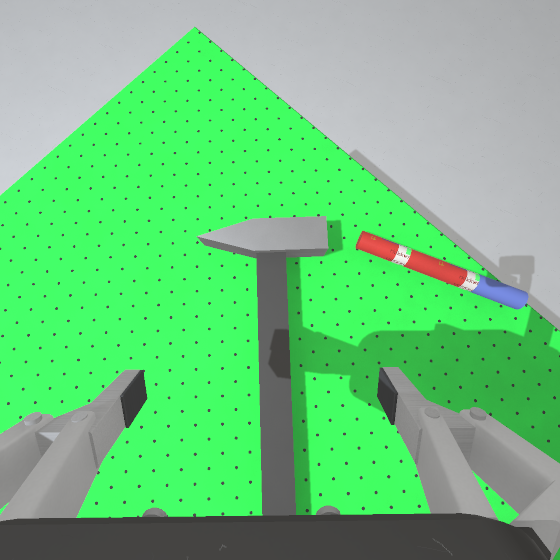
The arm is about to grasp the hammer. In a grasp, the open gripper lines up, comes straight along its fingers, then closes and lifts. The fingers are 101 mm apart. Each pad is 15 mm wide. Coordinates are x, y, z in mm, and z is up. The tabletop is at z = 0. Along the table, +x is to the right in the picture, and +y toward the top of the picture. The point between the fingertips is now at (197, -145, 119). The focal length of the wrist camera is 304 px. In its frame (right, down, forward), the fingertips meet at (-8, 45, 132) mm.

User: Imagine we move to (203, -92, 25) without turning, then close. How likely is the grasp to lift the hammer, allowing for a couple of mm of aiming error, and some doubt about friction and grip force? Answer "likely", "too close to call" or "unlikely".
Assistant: too close to call

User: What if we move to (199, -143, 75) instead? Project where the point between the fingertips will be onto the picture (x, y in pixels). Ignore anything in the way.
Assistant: (269, 366)

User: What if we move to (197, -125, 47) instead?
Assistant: (268, 334)

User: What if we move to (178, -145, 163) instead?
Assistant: (189, 409)

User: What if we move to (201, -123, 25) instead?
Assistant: (274, 331)
